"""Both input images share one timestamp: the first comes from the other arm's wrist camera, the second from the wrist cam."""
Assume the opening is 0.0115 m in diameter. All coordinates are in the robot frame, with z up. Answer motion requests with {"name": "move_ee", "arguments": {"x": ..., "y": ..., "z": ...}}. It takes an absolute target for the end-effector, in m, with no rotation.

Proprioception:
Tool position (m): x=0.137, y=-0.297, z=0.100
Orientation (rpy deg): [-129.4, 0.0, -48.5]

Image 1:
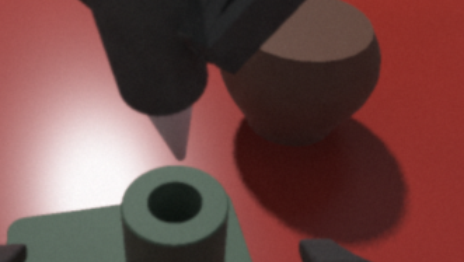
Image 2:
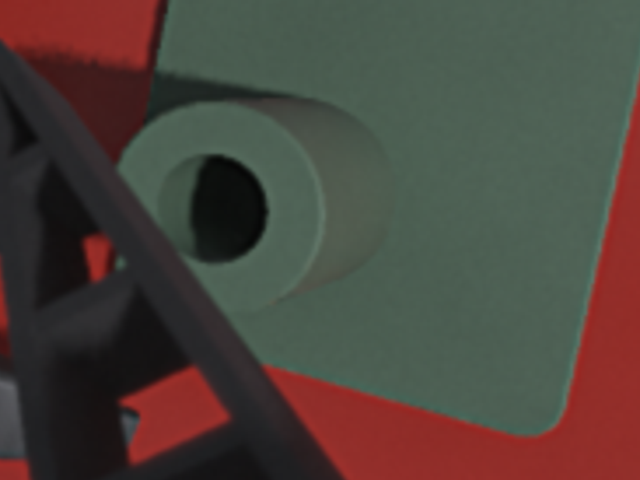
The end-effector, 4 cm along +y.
{"name": "move_ee", "arguments": {"x": 0.137, "y": -0.257, "z": 0.100}}
